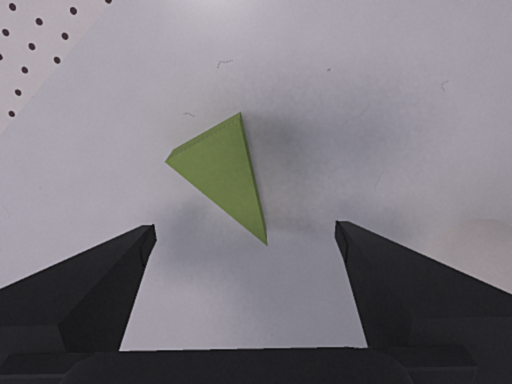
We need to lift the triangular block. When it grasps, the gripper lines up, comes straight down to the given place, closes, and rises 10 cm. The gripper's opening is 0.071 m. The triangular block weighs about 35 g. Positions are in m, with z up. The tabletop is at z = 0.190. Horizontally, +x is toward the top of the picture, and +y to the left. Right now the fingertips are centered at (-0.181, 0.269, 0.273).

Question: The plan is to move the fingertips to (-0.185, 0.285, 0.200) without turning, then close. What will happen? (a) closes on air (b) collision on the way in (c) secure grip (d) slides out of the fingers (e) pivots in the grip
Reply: c
